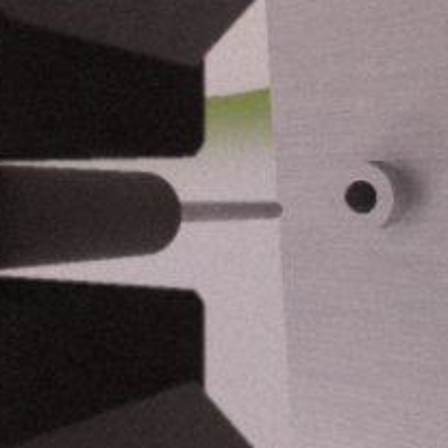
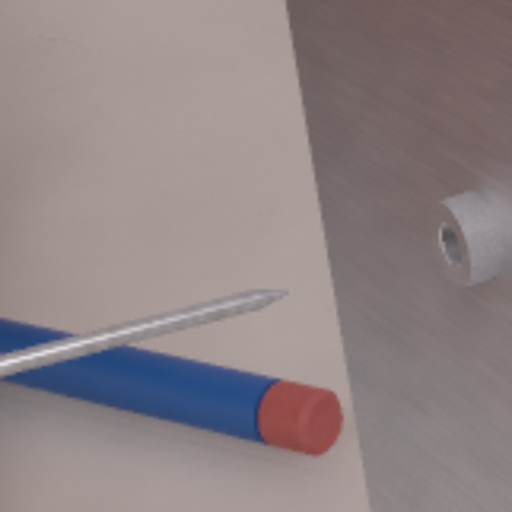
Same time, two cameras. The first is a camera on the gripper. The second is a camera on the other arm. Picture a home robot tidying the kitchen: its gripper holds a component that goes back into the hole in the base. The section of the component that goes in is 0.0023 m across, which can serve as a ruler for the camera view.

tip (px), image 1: [282, 209]
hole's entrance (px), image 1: [360, 196]
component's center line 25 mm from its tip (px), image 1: [203, 211]
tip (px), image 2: [289, 291]
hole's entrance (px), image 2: [449, 245]
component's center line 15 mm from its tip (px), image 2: [157, 325]
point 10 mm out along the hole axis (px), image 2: [369, 273]
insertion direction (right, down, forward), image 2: [0.91, -0.36, 0.22]
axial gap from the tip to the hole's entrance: 19 mm
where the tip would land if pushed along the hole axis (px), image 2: [444, 238]
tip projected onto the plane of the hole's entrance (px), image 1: [368, 199]
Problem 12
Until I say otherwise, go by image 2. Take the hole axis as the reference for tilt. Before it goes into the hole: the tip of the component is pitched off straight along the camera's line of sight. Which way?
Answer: Toward the lens
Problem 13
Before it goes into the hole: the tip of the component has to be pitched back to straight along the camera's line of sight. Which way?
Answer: Away from the lens
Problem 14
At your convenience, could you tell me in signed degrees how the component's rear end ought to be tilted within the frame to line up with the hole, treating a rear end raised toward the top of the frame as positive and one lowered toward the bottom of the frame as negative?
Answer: -4°
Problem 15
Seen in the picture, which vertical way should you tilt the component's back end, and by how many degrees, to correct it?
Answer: Down, 4°
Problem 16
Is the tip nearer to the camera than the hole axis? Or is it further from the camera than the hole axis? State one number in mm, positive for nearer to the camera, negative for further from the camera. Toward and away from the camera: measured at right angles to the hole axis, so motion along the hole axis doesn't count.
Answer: -1
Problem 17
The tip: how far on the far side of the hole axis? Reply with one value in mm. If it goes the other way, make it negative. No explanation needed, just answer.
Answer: 1
